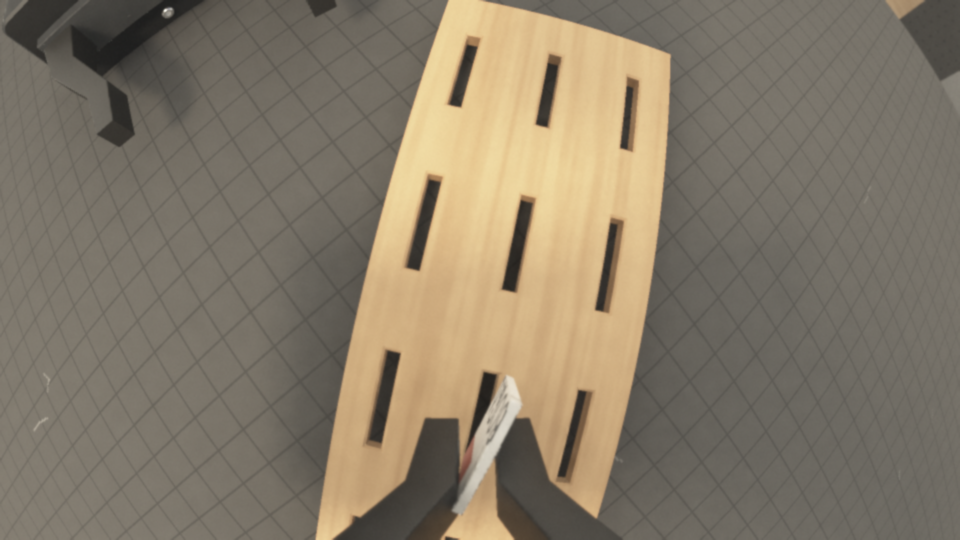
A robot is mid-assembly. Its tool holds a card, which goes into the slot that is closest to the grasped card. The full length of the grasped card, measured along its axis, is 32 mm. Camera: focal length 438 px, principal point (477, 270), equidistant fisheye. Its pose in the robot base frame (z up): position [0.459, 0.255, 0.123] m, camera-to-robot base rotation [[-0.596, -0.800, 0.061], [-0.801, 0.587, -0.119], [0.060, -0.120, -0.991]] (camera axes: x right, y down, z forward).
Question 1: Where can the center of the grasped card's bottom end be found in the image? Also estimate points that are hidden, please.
(488, 418)
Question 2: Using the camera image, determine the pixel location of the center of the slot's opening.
(480, 422)
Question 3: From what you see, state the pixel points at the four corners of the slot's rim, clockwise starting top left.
(483, 371), (499, 375), (477, 470), (461, 467)
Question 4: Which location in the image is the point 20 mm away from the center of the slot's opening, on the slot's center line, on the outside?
(487, 443)
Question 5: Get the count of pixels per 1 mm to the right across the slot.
3.9
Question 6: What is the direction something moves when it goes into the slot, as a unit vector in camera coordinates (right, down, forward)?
[-0.06, 0.12, 0.99]
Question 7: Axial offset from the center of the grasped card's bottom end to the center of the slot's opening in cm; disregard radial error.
Hard to tell from nearly end-on: probably 0.00 to 1.00 cm. A side view would help.
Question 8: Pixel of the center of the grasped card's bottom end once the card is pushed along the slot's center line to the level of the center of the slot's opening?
(486, 416)
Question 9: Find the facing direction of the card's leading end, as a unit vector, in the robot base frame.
[-0.04, -0.09, -1.00]
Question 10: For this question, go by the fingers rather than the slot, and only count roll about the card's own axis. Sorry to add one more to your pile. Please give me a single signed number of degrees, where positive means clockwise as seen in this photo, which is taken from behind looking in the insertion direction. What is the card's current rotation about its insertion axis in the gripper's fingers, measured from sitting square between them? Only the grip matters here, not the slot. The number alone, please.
26
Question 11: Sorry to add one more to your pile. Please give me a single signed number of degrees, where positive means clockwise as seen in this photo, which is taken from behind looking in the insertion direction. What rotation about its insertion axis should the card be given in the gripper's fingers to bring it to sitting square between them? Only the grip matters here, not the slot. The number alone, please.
-26
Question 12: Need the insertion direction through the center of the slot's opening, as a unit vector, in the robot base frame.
[0.00, 0.00, -1.00]
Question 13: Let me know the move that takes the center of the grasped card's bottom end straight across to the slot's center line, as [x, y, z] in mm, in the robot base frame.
[-0.3, 2.3, 0.0]
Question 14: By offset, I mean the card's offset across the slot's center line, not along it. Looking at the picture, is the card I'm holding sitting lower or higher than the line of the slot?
higher
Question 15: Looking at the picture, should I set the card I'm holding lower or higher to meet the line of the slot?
lower
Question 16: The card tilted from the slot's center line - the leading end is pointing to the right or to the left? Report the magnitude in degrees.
5° right
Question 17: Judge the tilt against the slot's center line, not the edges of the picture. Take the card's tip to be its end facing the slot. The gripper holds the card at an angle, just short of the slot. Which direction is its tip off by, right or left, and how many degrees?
Right, 5 degrees
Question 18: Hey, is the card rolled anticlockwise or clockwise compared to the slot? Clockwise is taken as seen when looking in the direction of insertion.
Clockwise
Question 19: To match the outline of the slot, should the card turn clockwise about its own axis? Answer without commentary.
No
